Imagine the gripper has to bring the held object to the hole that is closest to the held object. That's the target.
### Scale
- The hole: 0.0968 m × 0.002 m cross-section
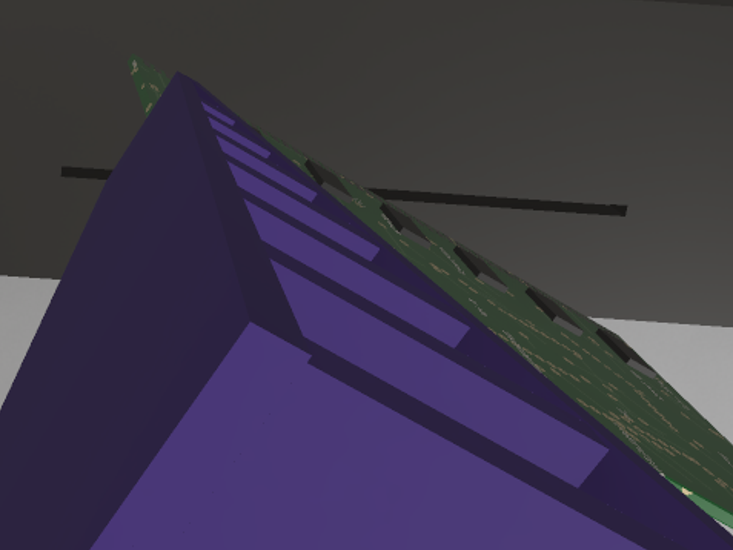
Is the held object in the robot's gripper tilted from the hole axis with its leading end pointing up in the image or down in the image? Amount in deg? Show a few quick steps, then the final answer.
Leading end at [380, 202]
30 mm back along its center line: [442, 278]
If it were straight, that would be at [438, 273]
The difference has a component of 4.6 px down in the image
At about 6.73 px/mm, that's 4.6 / 6.73 = 0.7 mm
Its back end leans asin(0.7 / 30) = 1° that way, so its leading end points up in the image
Answer: up, 1°

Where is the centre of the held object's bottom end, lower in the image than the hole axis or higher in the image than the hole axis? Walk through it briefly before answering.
Leading end at [380, 202], hole at [343, 191]
Gap along the axis ≈ 9.3 mm
Pushed straight in, it lands at [366, 184]
Its miss has a component of 6.4 px up in the image
Scale that way ≈ 5.57 px/mm
Offset = 6.4 / 5.57 = 1.1 mm
Answer: higher

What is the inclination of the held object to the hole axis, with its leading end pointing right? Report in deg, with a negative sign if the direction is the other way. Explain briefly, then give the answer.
Leading end at [380, 202]
30 mm back along its center line: [442, 278]
If it were straight, that would be at [438, 273]
The difference has a component of 5.0 px right
At about 7.25 px/mm, that's 5.0 / 7.25 = 0.7 mm
Its back end leans asin(0.7 / 30) = 1° that way, so its leading end points left
Answer: -1

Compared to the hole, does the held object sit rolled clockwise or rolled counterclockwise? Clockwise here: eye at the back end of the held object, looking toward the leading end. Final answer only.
clockwise

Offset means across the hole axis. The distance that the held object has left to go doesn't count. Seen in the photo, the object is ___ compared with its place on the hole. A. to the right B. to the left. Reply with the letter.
A

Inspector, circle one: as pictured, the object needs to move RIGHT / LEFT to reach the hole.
Left

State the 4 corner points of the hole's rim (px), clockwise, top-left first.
[74, 166], [615, 204], [613, 215], [73, 177]

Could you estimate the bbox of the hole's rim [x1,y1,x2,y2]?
[73, 166, 615, 215]
